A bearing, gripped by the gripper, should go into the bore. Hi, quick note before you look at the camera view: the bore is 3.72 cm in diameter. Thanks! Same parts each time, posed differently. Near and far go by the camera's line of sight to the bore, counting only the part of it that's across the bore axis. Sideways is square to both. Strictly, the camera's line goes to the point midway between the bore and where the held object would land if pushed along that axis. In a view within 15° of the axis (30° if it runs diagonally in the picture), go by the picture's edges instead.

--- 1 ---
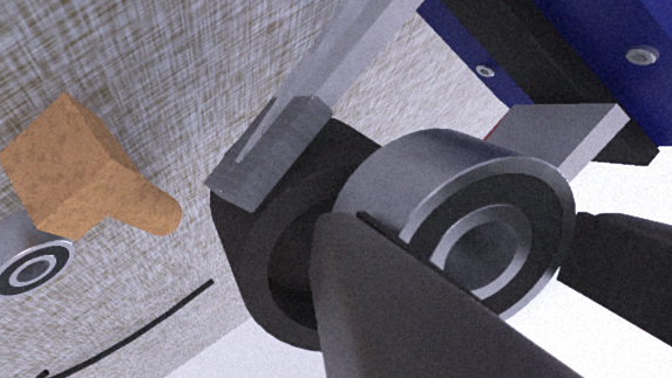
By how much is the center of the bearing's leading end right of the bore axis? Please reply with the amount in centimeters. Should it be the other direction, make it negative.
1.64
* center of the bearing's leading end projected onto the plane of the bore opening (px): (400, 206)

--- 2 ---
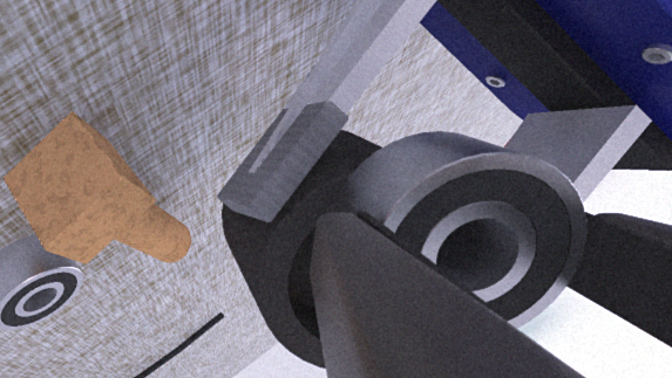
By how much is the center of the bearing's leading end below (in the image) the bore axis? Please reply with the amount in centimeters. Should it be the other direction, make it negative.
-1.51
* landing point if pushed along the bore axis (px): (420, 219)

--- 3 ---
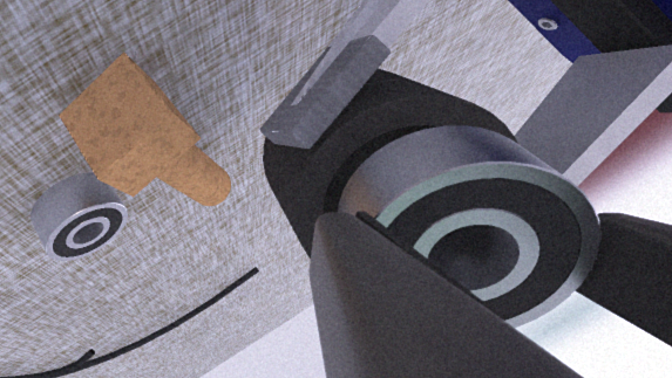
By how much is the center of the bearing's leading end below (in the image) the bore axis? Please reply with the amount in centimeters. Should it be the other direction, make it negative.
-0.25
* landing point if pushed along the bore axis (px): (406, 187)
